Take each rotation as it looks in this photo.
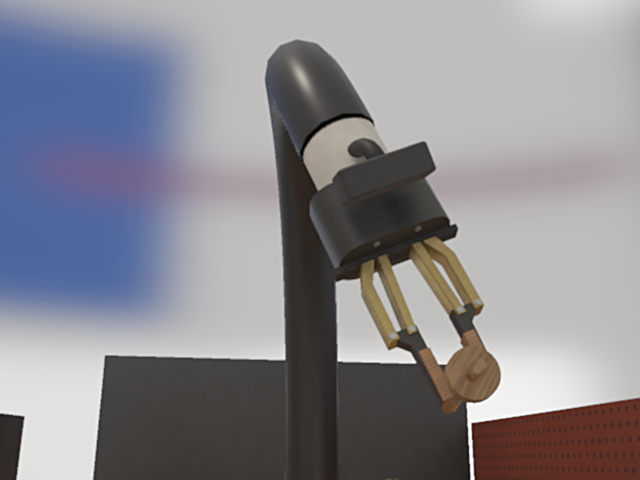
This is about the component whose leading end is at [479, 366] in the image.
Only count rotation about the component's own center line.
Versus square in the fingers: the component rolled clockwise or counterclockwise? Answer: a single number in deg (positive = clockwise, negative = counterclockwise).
-31
